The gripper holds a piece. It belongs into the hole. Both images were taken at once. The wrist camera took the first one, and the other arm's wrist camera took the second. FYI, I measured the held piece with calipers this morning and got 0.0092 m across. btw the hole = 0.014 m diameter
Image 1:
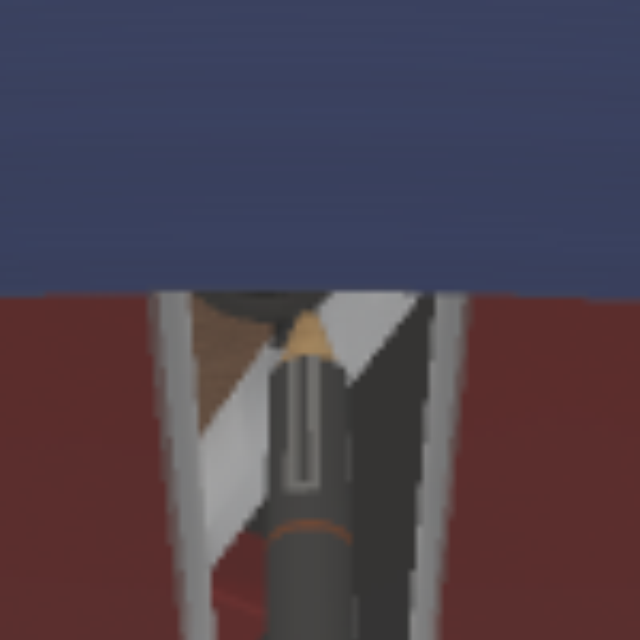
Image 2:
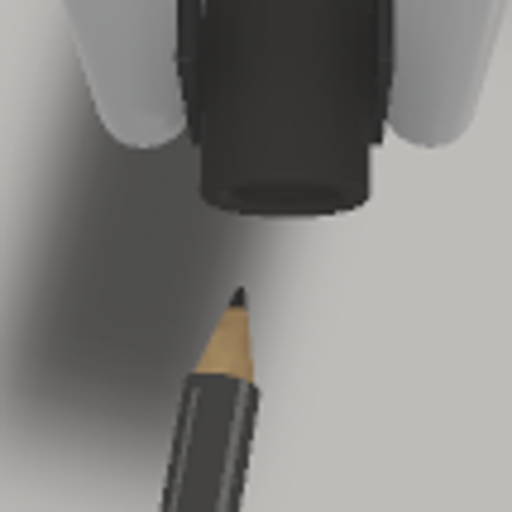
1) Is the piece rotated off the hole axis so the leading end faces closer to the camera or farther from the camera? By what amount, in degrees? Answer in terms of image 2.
farther, 13°

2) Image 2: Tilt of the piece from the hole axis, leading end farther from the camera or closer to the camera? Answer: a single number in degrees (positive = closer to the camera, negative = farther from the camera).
-13

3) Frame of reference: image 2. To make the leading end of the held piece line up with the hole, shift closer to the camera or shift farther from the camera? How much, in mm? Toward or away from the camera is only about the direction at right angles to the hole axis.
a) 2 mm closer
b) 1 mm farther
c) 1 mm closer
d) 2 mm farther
a

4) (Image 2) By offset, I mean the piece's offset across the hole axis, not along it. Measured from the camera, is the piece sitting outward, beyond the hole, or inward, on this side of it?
Outward

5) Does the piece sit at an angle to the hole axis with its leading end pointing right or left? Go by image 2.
right

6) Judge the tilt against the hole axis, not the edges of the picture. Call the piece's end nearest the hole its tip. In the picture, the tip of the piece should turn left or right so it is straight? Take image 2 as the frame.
left
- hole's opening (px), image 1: (262, 254)
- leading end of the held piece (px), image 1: (308, 301)
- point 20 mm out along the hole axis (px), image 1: (256, 339)
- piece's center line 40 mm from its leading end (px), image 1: (309, 571)
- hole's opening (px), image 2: (285, 199)
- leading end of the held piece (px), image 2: (241, 288)
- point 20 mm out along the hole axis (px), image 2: (283, 362)
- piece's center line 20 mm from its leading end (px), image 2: (212, 443)
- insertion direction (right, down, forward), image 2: [0.01, -0.98, 0.19]
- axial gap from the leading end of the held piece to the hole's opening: 11 mm
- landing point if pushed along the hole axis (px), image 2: (242, 203)
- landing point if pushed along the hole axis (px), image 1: (310, 257)
